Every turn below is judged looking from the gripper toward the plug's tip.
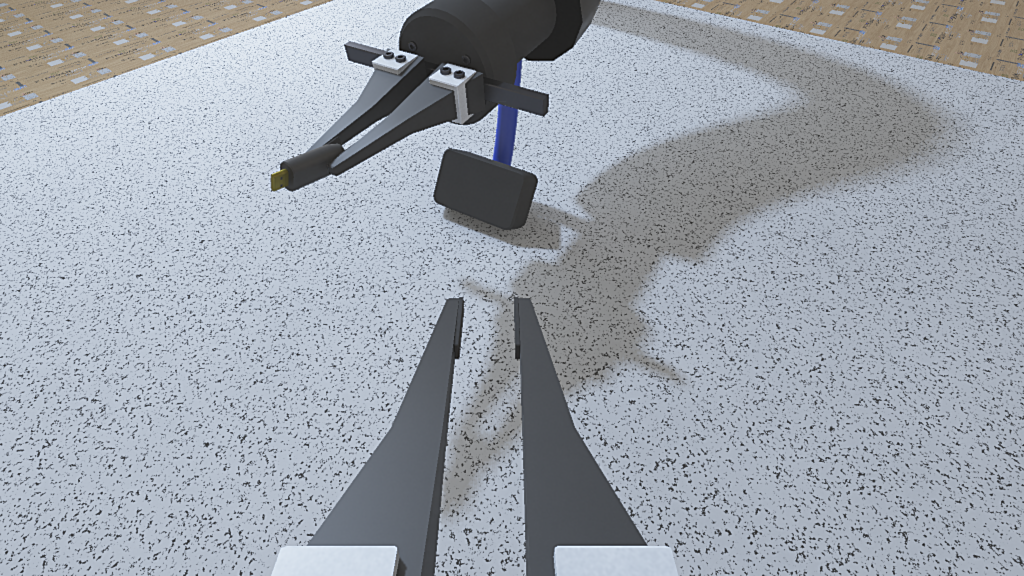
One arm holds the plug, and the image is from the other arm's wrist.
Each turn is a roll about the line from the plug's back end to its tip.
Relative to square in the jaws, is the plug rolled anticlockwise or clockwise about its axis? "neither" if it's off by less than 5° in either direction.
anticlockwise
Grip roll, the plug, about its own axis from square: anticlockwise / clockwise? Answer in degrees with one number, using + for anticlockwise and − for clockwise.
15
